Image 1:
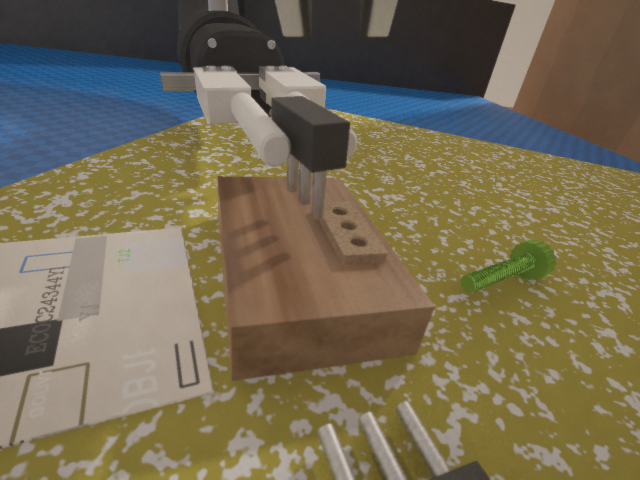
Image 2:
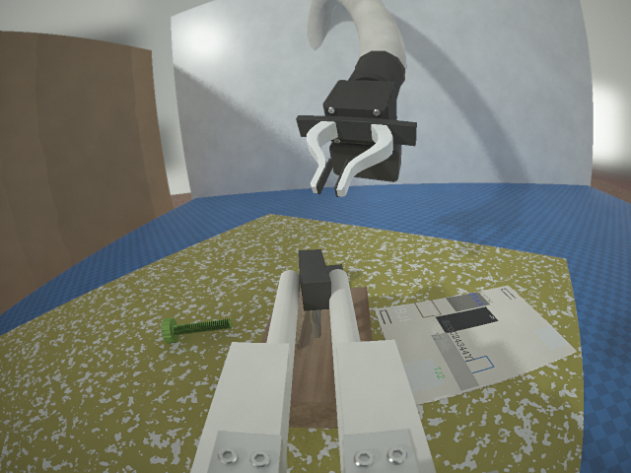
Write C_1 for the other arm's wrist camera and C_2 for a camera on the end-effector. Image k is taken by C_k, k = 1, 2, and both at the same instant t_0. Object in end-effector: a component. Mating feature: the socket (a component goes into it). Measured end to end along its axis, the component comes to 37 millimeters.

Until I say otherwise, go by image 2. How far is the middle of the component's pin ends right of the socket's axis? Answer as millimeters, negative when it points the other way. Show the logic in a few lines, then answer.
Leading end at [314, 321], socket at [288, 322]
Gap along the axis ≈ 6.3 mm
Pushed straight in, it lands at [315, 330]
Its miss has a component of 25.3 px right
Scale that way ≈ 1.7 px/mm
Offset = 25.3 / 1.7 = 14.9 mm
So: 14.9
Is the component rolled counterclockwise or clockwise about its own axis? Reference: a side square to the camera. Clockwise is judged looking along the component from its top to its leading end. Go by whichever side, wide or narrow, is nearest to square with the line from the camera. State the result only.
counterclockwise
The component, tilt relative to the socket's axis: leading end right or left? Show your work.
Leading end at [314, 321]
30 mm back along its center line: [313, 275]
If it were straight, that would be at [308, 275]
The difference has a component of 4.5 px right
At about 1.94 px/mm, that's 4.5 / 1.94 = 2.3 mm
Its top leans asin(2.3 / 30) = 4° that way, so its leading end points left
So: left
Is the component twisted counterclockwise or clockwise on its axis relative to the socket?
counterclockwise
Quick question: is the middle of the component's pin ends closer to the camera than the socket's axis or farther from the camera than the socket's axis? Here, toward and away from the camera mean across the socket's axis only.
closer
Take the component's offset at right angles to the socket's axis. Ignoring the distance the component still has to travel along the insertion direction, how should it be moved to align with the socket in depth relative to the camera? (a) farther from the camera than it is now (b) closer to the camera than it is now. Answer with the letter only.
a
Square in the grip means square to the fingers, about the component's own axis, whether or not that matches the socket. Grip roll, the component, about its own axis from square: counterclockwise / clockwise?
counterclockwise
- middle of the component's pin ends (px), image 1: [304, 202]
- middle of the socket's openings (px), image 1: [348, 225]
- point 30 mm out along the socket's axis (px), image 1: [362, 154]
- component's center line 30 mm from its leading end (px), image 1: [306, 127]
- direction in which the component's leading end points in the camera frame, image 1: [-0.06, 0.84, 0.55]
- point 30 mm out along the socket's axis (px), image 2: [281, 279]
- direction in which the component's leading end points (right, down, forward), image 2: [0.02, 0.93, 0.36]
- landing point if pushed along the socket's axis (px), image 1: [302, 215]
